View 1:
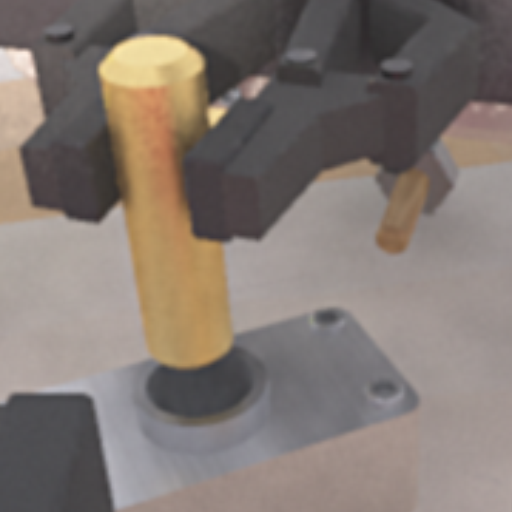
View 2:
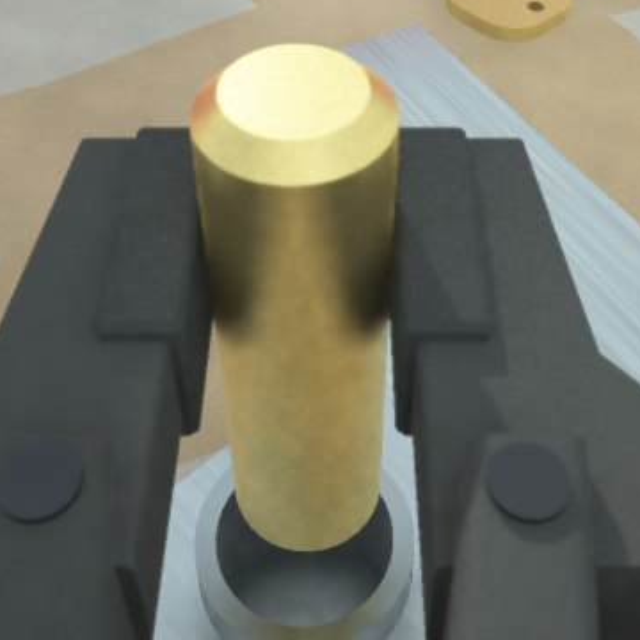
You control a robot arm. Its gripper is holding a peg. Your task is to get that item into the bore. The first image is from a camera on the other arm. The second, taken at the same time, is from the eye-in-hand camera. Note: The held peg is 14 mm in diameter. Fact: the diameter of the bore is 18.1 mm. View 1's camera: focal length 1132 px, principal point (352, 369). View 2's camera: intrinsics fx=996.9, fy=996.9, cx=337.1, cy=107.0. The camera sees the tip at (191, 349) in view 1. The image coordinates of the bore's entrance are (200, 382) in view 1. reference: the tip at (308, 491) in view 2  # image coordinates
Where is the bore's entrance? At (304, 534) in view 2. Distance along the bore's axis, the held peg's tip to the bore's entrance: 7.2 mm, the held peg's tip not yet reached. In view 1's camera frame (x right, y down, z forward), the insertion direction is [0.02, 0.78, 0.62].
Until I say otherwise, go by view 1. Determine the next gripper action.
It's lined up and straight, so slide it straight in.
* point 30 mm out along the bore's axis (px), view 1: (179, 226)
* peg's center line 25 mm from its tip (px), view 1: (172, 215)
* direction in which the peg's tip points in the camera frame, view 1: [0.02, 0.78, 0.62]
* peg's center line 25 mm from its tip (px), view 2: (302, 331)
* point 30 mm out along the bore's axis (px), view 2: (296, 354)
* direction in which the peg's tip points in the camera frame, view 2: [0.00, 0.77, 0.64]
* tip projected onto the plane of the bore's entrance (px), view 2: (309, 528)
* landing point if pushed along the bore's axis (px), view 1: (195, 384)
